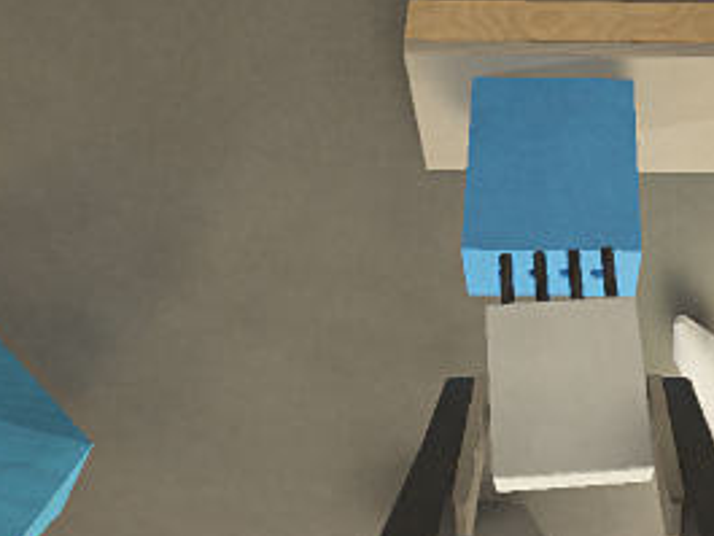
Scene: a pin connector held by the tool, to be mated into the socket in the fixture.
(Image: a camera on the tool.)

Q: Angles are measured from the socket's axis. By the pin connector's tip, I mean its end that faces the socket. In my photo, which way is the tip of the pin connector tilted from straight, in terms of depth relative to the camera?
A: Toward the camera
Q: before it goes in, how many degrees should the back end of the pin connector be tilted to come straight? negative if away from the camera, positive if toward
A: +3°
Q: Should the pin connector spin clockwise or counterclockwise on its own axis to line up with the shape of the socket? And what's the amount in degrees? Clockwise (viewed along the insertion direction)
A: Clockwise, 1°
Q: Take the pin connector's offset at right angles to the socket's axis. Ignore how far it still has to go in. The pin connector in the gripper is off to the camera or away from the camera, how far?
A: To the camera, 12 mm.
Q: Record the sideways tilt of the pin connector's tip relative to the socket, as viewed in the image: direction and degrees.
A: Left, 4°
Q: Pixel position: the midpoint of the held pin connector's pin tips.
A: (556, 253)
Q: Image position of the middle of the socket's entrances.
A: (551, 273)
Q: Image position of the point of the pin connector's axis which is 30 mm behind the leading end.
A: (571, 441)
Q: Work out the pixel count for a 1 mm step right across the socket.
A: 6.1
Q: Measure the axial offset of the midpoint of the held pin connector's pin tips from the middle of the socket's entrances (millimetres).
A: 4 mm
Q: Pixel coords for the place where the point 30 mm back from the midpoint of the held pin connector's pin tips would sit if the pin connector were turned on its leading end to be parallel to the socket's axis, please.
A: (554, 438)
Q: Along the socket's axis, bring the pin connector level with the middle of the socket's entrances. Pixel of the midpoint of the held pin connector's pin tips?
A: (556, 229)
